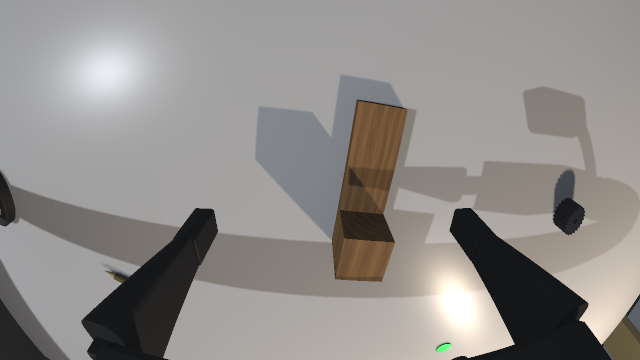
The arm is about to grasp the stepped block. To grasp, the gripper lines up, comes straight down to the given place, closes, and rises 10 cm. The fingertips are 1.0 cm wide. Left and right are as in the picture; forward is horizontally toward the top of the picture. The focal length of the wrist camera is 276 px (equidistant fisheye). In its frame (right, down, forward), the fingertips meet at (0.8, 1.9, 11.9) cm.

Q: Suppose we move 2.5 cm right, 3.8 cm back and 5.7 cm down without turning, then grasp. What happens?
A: It's held firmly, and lifts cleanly.

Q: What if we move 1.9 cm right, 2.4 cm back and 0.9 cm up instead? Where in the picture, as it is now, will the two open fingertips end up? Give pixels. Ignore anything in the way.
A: (258, 276) and (478, 267)
